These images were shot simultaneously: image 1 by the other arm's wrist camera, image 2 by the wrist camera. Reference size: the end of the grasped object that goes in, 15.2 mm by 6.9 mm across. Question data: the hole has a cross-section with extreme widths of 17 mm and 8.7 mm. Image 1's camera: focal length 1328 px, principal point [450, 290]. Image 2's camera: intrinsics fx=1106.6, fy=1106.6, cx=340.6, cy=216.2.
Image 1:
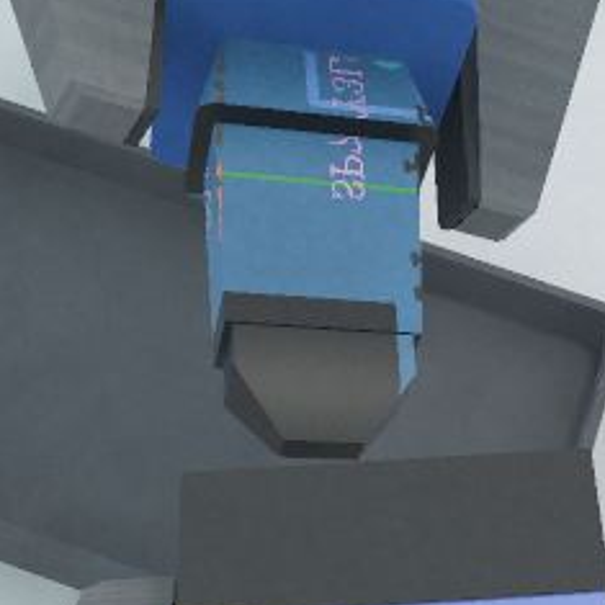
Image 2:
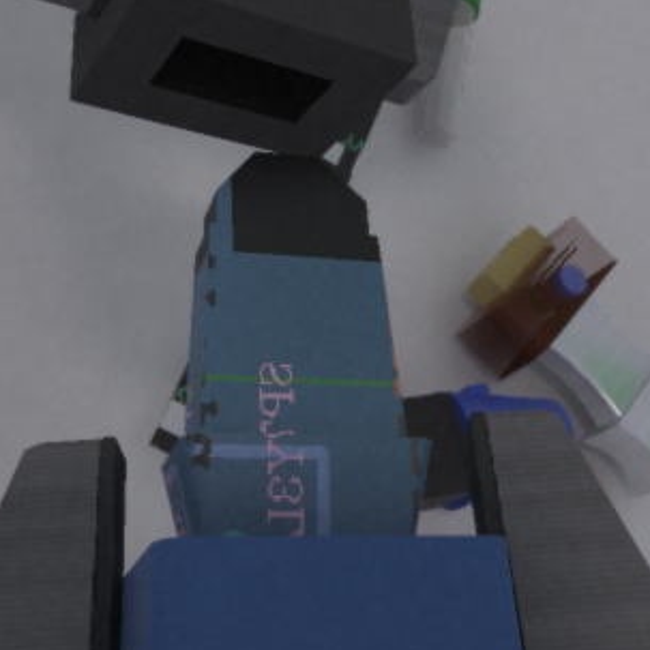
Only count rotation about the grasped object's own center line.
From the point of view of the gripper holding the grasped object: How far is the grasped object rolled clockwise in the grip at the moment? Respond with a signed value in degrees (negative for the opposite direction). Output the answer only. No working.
16
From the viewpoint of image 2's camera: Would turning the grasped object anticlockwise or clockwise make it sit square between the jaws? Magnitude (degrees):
16 degrees anticlockwise
